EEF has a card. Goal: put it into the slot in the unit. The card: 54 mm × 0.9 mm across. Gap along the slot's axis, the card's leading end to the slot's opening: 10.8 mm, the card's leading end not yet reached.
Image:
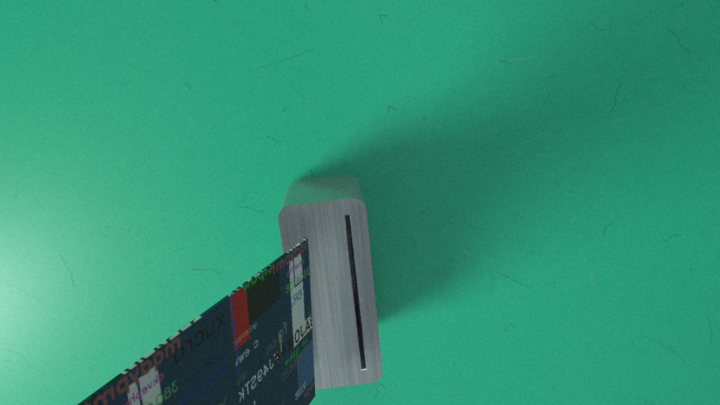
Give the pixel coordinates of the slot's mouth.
(356, 295)
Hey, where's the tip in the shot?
(310, 320)
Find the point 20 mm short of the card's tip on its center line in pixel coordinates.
(276, 357)
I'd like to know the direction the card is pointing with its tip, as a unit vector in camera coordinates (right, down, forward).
[0.37, -0.28, 0.88]
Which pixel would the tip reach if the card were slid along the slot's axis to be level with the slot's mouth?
(311, 304)
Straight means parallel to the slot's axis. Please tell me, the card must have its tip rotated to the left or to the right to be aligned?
To the left.
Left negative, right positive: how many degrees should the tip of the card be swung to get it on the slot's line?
-26°
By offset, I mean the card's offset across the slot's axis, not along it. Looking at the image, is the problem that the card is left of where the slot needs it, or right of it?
It's left of it.
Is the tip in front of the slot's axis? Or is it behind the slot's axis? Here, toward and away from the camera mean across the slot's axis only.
Behind
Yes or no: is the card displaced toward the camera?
No
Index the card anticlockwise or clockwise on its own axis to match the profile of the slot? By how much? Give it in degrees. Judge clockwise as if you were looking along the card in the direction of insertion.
6 deg anticlockwise
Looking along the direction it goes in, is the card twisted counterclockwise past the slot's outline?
No.
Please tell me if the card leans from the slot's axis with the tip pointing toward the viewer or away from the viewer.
Toward
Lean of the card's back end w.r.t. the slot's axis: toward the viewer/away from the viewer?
Away
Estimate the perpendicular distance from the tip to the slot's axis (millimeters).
14.7
